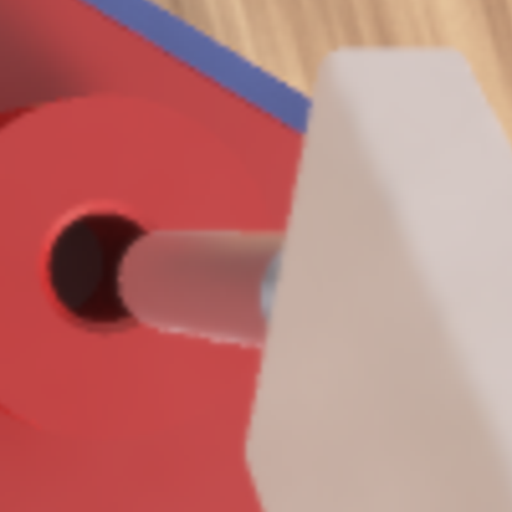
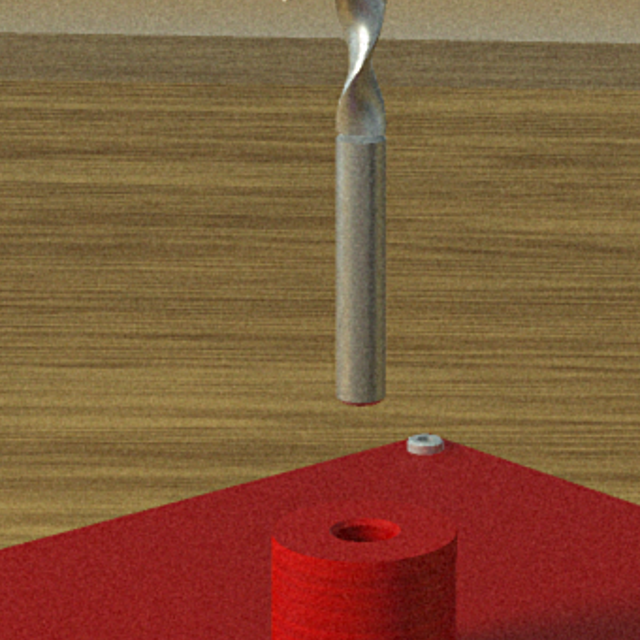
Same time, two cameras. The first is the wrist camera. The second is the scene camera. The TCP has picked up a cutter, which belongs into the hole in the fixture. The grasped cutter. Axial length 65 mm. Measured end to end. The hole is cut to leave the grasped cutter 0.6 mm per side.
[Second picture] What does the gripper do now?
It's lined up and straight, so push it straight in.
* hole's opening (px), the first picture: (105, 267)
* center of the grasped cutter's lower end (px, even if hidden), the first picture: (166, 279)
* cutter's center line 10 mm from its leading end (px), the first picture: (214, 284)
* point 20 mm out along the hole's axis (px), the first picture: (188, 274)
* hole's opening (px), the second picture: (364, 529)
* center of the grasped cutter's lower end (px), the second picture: (361, 400)
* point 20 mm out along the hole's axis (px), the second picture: (365, 352)
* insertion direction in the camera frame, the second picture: [-0.03, 0.97, 0.24]
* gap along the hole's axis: 15 mm
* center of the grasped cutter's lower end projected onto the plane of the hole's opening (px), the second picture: (361, 530)
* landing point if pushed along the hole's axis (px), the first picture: (107, 273)
